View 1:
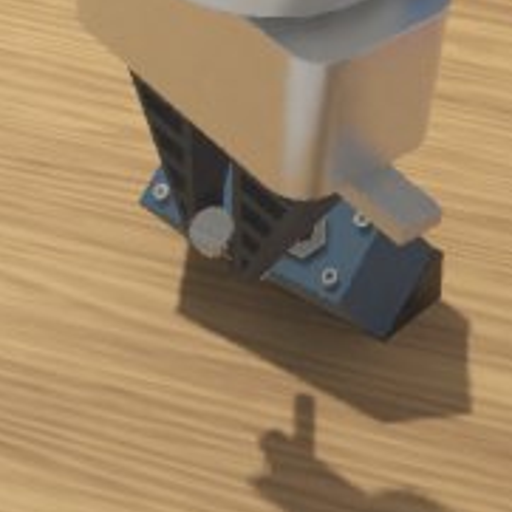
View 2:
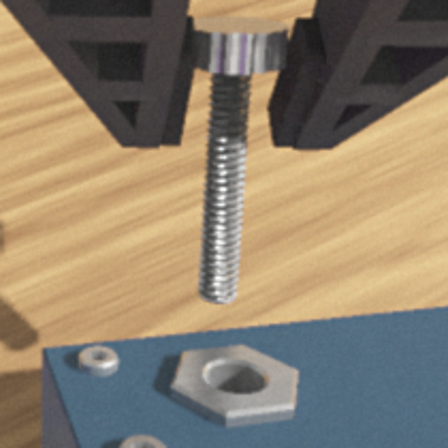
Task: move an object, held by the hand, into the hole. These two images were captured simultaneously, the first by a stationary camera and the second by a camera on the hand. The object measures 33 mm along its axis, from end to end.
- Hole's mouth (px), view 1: [302, 230]
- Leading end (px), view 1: [260, 271]
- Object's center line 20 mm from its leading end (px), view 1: [231, 246]
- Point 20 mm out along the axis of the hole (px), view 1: [271, 206]
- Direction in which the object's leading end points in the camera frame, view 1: [0.46, 0.33, 0.82]
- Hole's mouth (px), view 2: [235, 375]
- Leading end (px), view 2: [216, 295]
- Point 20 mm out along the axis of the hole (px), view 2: [250, 199]
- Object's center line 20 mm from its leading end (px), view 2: [226, 140]
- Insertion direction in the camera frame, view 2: [-0.01, 0.95, 0.31]
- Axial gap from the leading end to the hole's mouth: 2 mm
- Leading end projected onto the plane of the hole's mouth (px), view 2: [215, 310]
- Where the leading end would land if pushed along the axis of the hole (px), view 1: [263, 274]
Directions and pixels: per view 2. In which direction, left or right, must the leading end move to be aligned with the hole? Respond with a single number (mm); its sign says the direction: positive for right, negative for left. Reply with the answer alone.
3
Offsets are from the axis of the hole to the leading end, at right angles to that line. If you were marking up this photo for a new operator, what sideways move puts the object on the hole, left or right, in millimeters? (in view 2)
Right, 3 mm
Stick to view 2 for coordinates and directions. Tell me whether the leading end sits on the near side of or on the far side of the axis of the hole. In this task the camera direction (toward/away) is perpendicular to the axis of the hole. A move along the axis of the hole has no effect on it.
Far side
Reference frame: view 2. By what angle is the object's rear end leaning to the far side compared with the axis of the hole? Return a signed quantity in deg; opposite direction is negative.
-2
